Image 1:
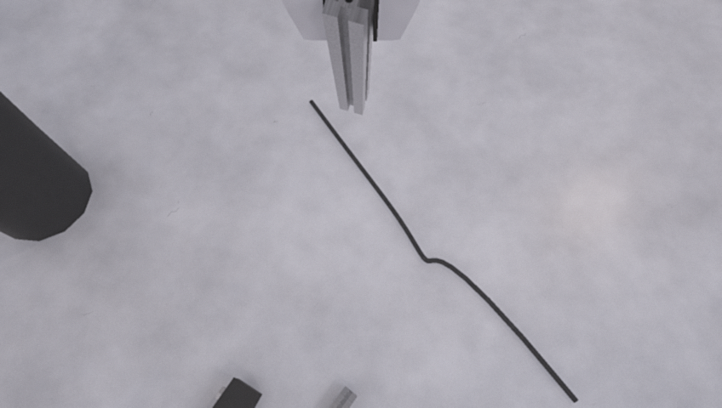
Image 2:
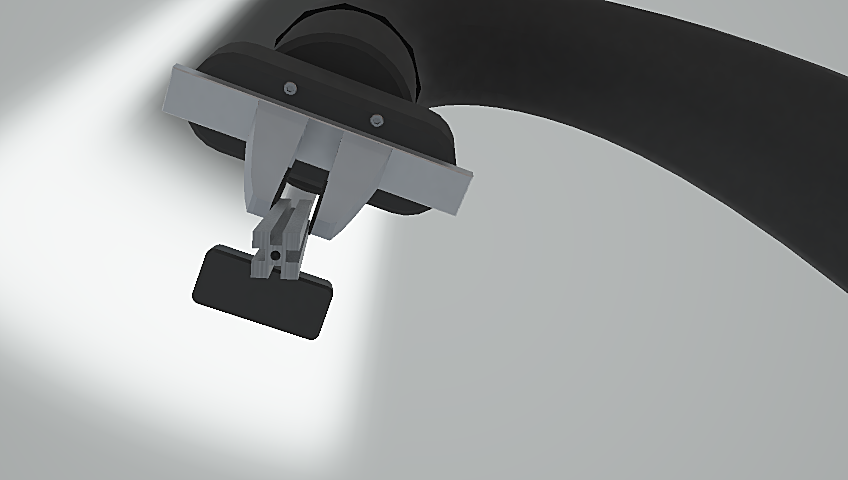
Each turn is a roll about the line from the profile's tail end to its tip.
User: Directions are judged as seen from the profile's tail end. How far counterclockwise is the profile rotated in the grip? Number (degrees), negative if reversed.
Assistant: -16
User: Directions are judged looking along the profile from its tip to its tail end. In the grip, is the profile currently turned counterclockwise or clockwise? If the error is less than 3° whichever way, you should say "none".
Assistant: counterclockwise
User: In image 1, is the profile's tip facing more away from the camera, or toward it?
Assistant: away
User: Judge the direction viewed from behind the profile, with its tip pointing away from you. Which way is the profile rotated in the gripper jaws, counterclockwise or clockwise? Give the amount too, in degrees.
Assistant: clockwise, 16°
